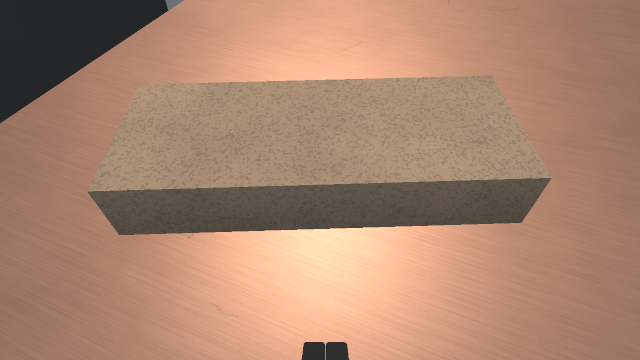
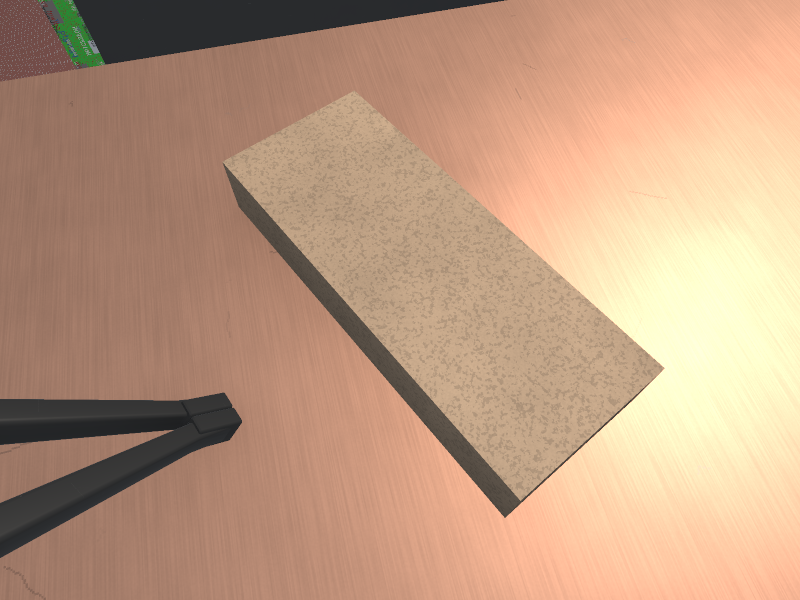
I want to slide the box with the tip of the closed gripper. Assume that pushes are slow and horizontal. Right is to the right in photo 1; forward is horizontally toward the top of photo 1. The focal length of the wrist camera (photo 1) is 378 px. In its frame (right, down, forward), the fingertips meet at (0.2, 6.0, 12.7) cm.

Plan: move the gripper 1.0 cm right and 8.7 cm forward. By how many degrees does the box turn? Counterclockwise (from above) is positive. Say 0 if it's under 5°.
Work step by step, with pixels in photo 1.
The push goes from (325, 358) to (343, 169).
In photo 1, it goes mostly up.
The center of mass is at (319, 149). Projected to the push's height, it's at (319, 159).
The push's line passes right of the center of mass.
Pushing up, right of the center of mass, turns it counterclockwise.
Answer: 9

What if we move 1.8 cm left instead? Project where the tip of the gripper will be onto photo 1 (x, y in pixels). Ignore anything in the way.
(272, 358)

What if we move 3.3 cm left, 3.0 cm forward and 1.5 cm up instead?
(231, 257)

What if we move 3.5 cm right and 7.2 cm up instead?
(506, 241)
